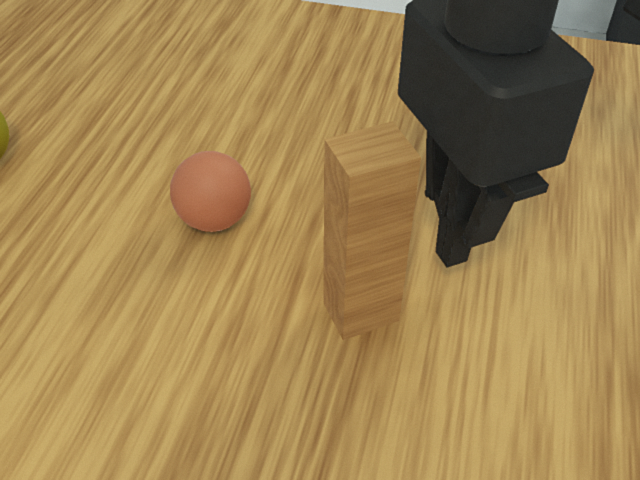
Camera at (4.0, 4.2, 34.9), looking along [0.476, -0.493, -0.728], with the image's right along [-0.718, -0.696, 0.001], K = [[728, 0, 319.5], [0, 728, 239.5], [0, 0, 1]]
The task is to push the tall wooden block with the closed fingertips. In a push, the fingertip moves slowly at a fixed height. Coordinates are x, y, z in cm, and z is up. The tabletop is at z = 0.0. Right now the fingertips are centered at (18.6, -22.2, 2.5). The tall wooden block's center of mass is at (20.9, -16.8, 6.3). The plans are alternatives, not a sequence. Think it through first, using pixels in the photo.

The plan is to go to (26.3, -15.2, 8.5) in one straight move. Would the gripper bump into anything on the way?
Path of the gripper's tip: (451, 256) to (272, 178)
Height above the table: 2.5 cm to 8.5 cm
After 3.7 cm, a finger hits the tall wooden block at (391, 193).
Answer: Yes.

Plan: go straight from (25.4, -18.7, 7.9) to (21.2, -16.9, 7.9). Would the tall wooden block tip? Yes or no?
Center of mass: (365, 239)
Path: (329, 162) to (364, 216)
The push is 7.9 cm up, and the edge of the base is 1.5 cm past the center of mass.
Tipping takes table friction over about 0.2, and most tables have more.
Answer: Yes

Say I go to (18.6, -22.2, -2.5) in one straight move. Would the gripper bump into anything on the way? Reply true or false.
Path of the gripper's tip: (451, 256) to (440, 308)
Height above the table: 2.5 cm to -2.5 cm
After 2.7 cm, a finger hits the table at (436, 287).
Answer: true
